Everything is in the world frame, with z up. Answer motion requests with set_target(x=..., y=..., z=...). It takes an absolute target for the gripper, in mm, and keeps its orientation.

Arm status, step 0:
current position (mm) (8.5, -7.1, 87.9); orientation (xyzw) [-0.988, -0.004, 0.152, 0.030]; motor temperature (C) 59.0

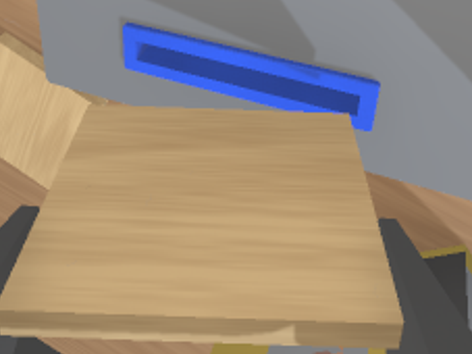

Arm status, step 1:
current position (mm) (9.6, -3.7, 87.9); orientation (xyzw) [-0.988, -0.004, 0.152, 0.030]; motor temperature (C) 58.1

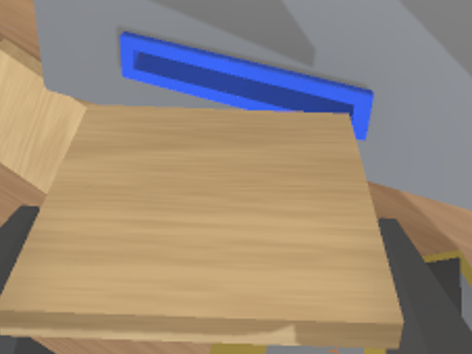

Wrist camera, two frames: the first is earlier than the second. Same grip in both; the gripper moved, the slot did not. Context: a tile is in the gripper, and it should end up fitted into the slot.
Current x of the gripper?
9.6 mm

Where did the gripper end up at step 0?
(8.5, -7.1, 87.9)
